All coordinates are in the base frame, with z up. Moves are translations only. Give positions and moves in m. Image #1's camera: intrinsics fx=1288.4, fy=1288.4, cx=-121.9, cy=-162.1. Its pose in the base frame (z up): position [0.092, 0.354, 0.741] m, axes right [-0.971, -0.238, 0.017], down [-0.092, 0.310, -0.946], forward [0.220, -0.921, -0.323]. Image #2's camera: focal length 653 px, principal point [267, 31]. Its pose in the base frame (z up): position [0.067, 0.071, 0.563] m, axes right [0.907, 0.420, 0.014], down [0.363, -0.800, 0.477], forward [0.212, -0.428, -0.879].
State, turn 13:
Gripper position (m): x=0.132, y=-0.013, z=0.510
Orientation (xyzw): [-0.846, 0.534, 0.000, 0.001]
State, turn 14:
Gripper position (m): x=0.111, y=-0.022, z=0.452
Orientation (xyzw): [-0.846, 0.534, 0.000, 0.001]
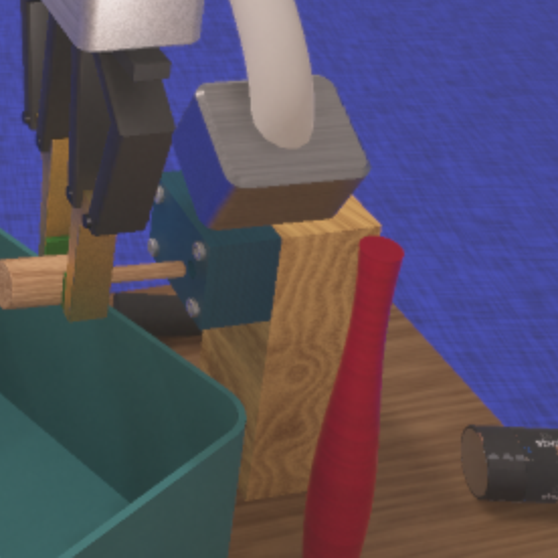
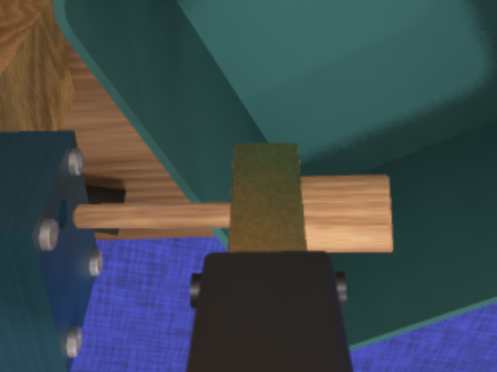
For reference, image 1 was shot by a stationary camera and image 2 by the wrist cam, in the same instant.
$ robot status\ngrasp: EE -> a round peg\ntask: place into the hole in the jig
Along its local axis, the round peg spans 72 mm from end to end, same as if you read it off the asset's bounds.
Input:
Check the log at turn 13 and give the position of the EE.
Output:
x=0.132, y=-0.013, z=0.510
